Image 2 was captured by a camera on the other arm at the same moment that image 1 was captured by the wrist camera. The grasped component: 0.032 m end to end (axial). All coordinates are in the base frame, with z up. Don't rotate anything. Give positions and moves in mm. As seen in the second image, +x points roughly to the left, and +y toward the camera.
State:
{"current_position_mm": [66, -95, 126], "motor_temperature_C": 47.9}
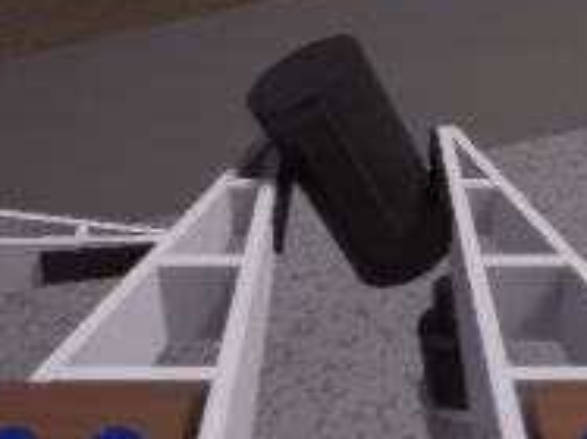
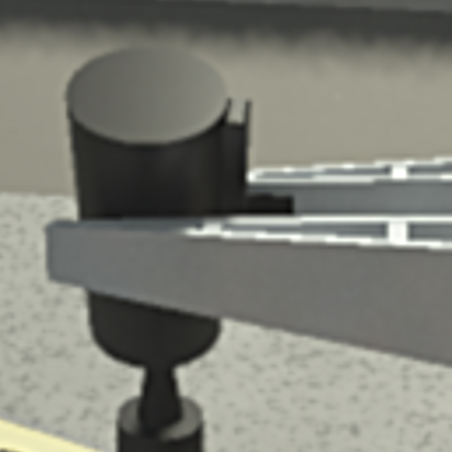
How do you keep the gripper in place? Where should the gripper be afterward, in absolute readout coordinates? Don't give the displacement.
[66, -95, 126]
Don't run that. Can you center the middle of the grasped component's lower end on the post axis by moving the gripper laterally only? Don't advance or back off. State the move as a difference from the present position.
[0, -5, 0]
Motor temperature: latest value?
47.9 C
